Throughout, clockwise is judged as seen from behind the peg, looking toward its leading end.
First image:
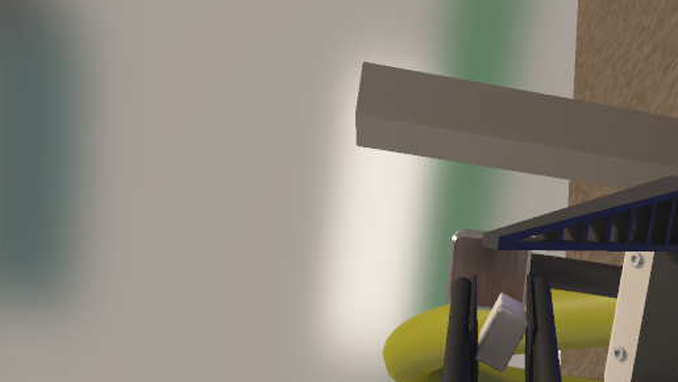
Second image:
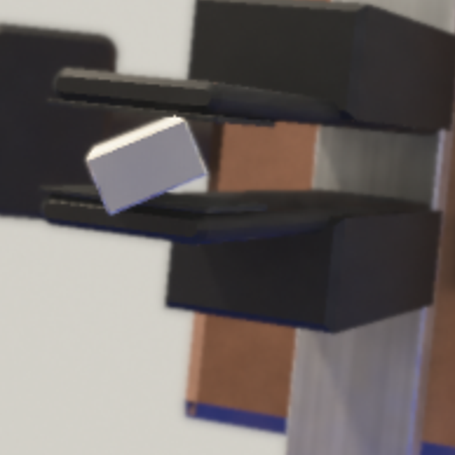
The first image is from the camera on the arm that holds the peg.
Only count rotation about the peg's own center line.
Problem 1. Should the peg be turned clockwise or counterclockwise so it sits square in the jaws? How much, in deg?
Counterclockwise, 28°
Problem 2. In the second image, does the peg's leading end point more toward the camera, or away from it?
Toward
